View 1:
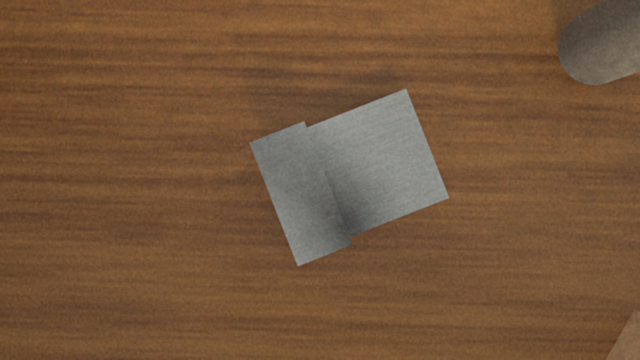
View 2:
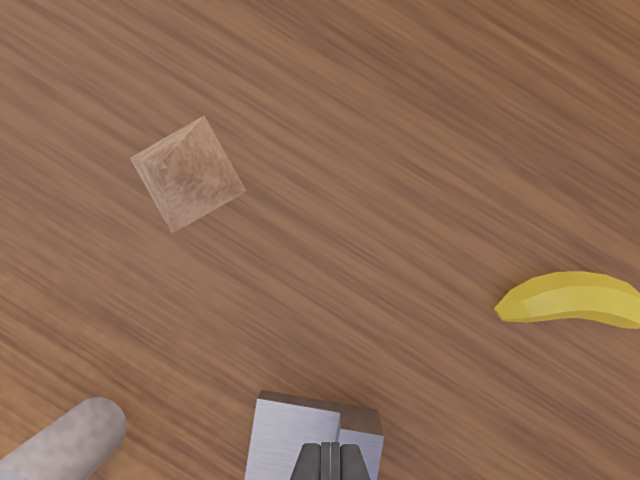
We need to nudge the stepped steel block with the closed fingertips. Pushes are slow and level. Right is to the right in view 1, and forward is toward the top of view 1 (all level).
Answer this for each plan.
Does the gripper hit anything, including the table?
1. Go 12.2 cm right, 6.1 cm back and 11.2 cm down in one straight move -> No.
